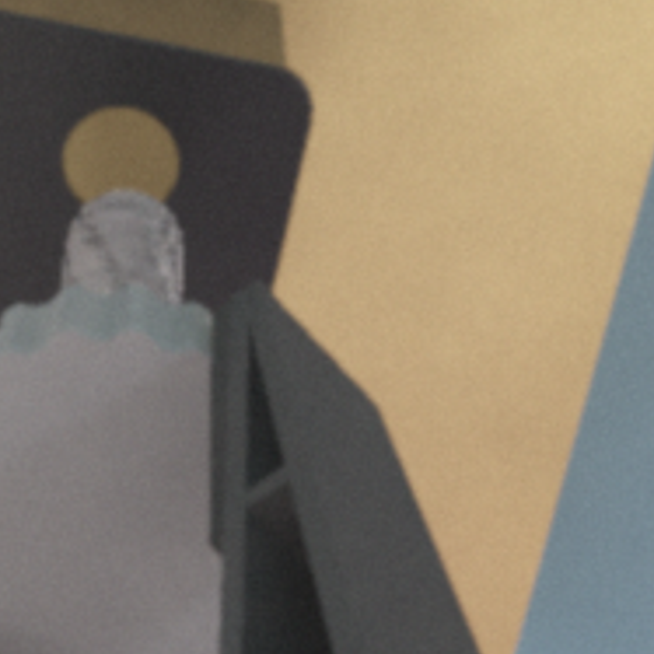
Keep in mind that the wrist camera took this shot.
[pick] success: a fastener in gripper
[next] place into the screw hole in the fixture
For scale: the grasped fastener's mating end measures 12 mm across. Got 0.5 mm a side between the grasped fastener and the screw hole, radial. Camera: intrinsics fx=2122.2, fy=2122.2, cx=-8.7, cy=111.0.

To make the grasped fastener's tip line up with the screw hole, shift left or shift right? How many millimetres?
left, 1.9 mm
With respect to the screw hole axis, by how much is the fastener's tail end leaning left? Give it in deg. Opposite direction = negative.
-1
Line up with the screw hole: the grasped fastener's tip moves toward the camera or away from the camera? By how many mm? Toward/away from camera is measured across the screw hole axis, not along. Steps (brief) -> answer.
Leading end at [124, 242], screw hole at [120, 163]
Gap along the axis ≈ 16.1 mm
Pushed straight in, it lands at [131, 196]
Its miss has a component of 30.9 px away from the camera
Scale that way ≈ 8.48 px/mm
Offset = 30.9 / 8.48 = 3.6 mm
Answer: toward, 3.6 mm
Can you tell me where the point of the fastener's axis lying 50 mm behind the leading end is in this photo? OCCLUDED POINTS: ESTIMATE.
[113, 408]
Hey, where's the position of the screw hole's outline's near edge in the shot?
[129, 108]
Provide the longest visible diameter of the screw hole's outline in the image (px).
115 px
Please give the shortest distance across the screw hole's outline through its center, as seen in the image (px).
109 px
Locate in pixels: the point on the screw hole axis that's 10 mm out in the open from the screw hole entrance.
[115, 189]
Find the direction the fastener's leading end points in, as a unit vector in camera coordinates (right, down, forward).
[0.08, -0.21, 0.97]
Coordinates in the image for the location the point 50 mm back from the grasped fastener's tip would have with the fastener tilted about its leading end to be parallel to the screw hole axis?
[93, 435]
